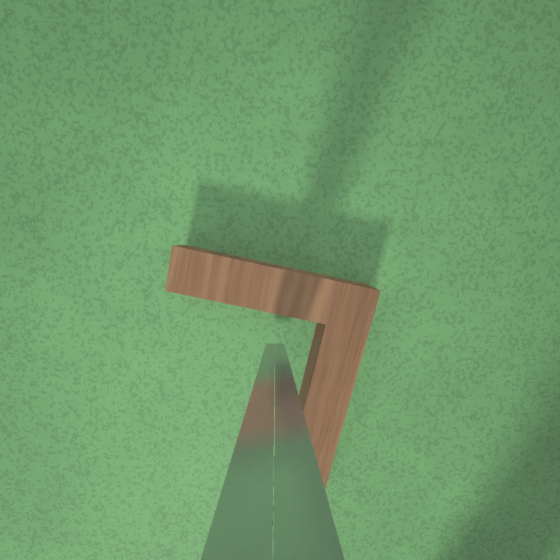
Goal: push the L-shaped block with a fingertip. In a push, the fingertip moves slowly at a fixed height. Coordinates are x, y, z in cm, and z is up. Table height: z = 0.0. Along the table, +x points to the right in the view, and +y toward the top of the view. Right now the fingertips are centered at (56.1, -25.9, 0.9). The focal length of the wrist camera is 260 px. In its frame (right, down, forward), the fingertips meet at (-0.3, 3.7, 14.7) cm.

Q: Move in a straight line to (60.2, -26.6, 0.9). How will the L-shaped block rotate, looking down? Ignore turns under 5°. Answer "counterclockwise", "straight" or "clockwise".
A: straight
